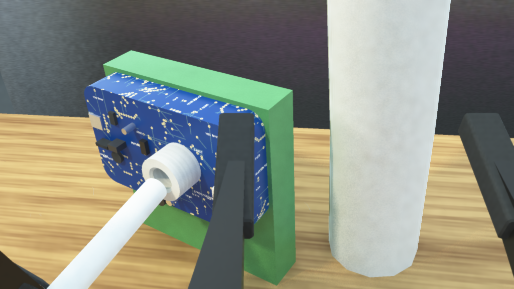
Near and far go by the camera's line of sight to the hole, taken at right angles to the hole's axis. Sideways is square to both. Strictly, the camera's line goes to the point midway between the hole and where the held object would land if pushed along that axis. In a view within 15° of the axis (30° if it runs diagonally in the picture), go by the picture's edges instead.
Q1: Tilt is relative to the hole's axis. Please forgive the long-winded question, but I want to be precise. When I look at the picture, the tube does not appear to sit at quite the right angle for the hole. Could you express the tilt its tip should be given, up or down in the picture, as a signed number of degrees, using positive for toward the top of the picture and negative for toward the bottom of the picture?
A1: -8°

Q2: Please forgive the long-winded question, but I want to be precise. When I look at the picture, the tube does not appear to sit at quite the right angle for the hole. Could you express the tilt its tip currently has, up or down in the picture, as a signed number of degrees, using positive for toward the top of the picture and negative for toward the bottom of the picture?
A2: +8°

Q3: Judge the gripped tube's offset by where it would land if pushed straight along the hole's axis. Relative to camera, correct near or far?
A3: Near

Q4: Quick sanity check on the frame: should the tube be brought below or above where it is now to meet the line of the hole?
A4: Above

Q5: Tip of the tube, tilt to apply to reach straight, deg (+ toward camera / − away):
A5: 7°

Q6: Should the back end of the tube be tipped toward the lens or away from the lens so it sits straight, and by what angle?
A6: Away from the lens, 7°
